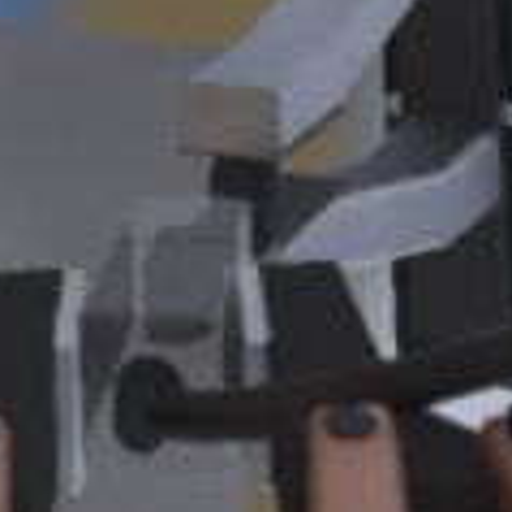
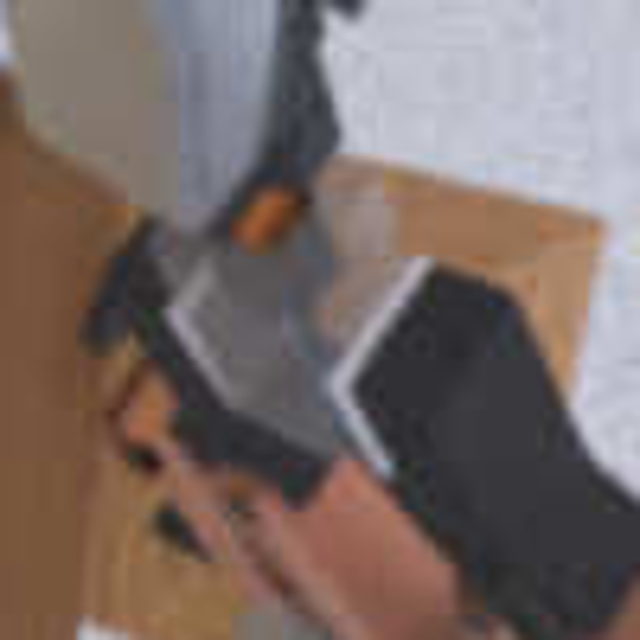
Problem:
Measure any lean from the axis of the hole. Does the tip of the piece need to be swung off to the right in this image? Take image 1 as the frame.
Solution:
No.
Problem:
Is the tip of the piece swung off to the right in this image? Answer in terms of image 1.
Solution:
Yes.
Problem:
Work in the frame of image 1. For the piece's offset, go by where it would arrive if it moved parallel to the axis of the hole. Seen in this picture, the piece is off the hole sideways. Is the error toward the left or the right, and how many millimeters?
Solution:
Toward the right, 4.8 mm
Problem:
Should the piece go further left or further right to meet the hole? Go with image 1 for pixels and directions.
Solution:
left
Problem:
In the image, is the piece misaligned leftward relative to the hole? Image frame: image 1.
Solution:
No
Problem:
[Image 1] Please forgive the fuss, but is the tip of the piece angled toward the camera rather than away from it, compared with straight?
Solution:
Yes
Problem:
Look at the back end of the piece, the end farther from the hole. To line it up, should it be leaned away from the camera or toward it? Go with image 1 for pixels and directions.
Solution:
Toward it
